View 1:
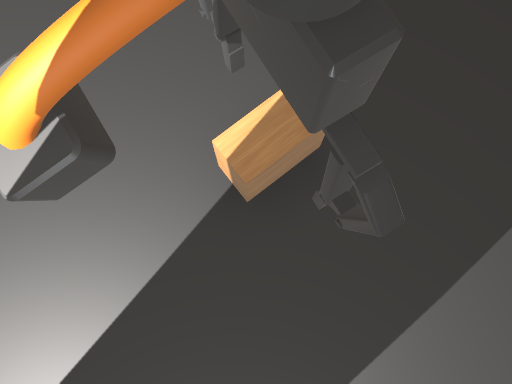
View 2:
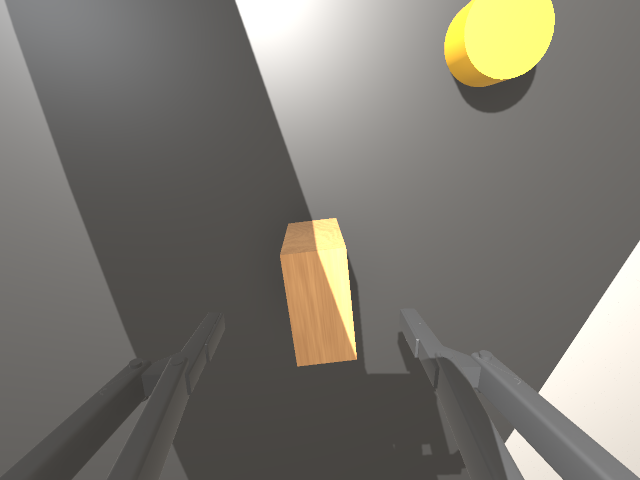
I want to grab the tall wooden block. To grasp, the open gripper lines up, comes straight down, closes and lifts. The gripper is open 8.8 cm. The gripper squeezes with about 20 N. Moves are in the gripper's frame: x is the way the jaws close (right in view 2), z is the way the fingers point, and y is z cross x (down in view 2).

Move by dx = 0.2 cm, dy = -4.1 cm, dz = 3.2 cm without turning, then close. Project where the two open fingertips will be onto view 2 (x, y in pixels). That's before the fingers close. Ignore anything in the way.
(235, 225) and (392, 223)

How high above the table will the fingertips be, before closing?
4.3 cm

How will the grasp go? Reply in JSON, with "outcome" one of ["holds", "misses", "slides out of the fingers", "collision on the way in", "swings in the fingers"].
{"outcome": "misses"}

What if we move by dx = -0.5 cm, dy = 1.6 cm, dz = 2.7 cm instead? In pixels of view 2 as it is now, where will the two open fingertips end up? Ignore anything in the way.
(230, 320) and (378, 317)

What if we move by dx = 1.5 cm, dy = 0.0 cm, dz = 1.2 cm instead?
(258, 308) and (420, 305)

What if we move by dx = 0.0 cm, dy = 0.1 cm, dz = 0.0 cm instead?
(224, 323) and (399, 319)

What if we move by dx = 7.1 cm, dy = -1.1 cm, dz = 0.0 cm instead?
(366, 298) and (540, 295)
